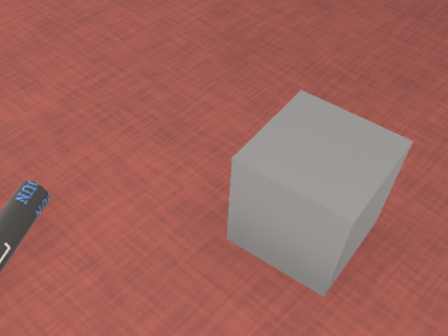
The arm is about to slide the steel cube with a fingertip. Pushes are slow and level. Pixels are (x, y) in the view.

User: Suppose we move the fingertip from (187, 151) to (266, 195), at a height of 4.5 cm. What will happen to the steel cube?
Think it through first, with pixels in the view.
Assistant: In the view, it goes mostly right.
The center of mass is at (312, 193). Projected to the push's height, it's at (319, 169).
The push's line passes below the center of mass.
Pushing right, below the center of mass, turns it counterclockwise.
Answer: It slides, and turns counterclockwise by about 30° (seen from above).
